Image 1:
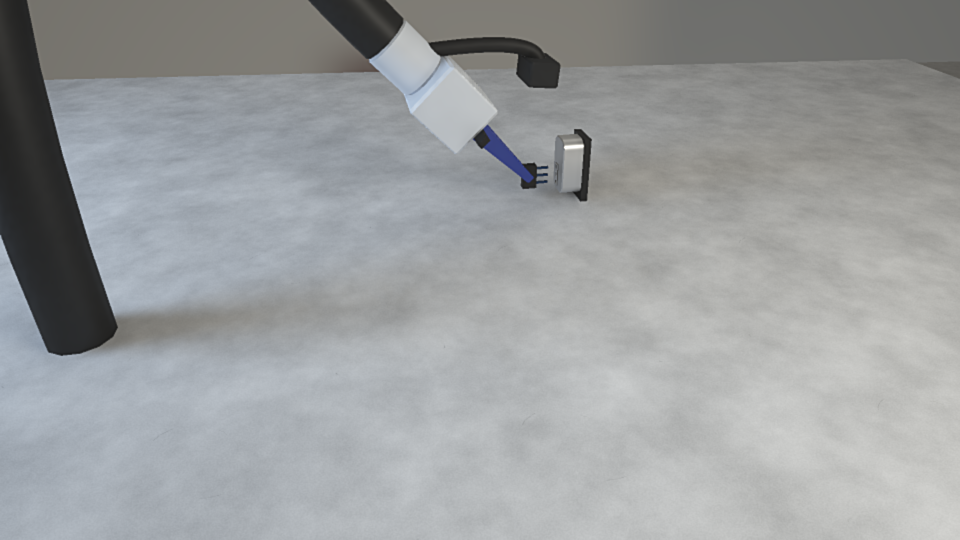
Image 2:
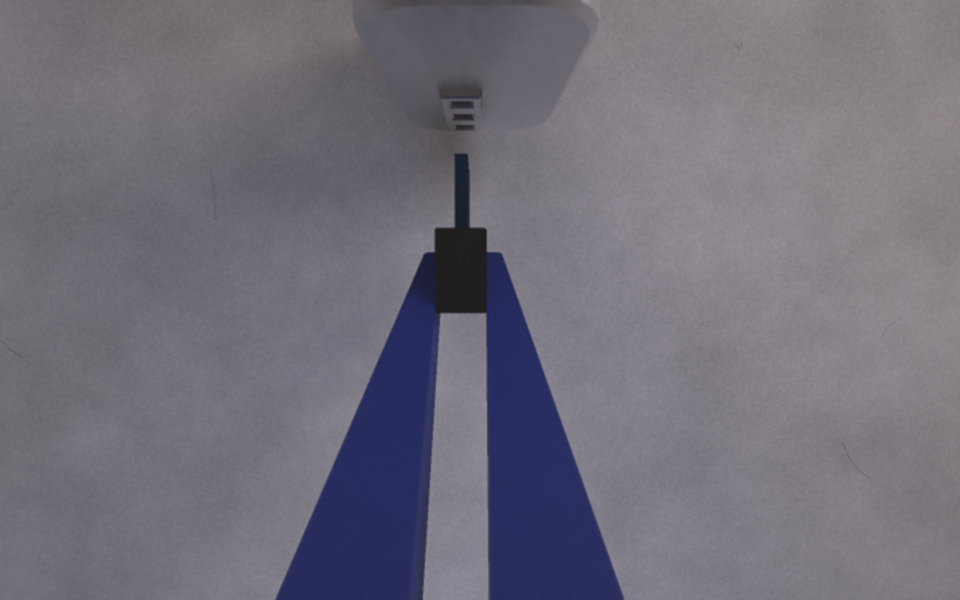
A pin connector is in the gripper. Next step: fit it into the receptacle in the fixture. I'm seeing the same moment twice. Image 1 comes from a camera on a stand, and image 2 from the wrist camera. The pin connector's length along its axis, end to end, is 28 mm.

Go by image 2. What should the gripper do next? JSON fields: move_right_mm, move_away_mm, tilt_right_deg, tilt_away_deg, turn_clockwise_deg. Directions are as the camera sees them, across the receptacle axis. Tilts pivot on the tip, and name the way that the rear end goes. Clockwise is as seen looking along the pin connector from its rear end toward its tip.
{"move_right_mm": 0.0, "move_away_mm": 0.2, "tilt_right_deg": 0, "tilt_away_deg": 0, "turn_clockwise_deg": 0}
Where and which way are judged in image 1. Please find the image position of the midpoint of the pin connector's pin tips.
(547, 174)
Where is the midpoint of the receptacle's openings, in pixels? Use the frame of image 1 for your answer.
(555, 173)
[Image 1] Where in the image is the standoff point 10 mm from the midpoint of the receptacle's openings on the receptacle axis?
(546, 174)
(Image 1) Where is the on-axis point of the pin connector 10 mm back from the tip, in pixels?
(538, 175)
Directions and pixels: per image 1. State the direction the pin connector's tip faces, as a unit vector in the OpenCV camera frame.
[0.98, -0.11, 0.16]
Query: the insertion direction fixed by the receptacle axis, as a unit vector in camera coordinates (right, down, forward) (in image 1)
[0.98, -0.11, 0.16]
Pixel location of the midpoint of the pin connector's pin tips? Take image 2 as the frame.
(462, 163)
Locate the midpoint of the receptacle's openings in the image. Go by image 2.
(462, 117)
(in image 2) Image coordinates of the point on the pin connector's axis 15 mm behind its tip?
(463, 240)
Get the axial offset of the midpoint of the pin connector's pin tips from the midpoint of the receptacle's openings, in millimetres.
8.7
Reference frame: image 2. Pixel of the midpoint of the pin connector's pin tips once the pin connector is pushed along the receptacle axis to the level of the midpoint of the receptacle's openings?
(462, 116)
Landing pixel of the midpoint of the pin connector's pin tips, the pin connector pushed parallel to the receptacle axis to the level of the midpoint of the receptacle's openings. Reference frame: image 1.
(555, 173)
